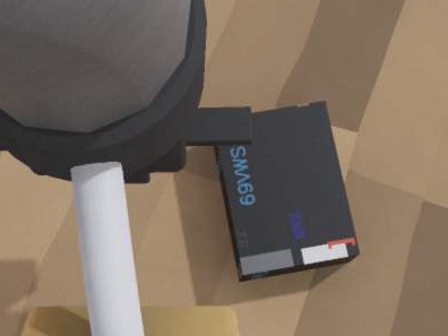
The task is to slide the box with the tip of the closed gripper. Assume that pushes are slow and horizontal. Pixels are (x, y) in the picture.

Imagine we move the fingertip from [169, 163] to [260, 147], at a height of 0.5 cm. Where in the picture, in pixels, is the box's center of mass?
[281, 192]

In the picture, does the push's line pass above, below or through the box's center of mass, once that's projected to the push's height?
Above it

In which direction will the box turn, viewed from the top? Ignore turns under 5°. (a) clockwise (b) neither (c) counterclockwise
a
